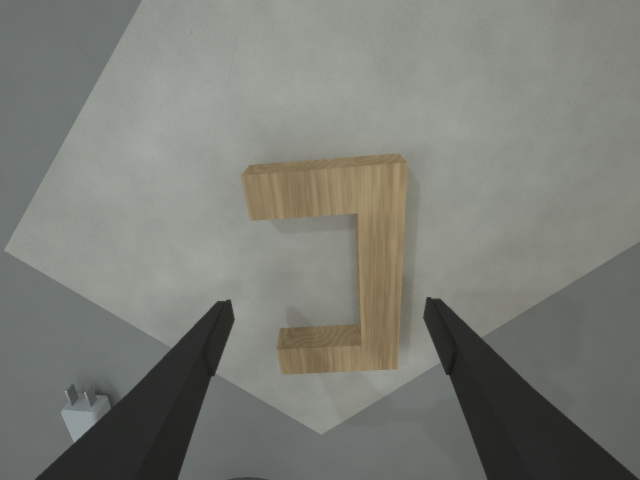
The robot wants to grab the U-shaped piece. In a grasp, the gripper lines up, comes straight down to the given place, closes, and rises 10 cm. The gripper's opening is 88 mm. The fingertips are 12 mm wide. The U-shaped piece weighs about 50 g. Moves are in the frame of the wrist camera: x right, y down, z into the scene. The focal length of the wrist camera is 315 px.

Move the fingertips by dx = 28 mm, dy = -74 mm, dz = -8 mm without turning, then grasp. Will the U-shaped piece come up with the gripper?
No.

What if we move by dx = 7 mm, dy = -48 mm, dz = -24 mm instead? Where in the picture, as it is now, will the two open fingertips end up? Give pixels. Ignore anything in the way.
(235, 200) and (464, 195)

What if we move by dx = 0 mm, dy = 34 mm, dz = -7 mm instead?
(228, 388) and (429, 387)

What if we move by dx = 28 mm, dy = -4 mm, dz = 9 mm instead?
(294, 297) and (475, 295)

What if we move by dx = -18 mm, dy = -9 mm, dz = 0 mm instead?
(195, 289) and (385, 287)
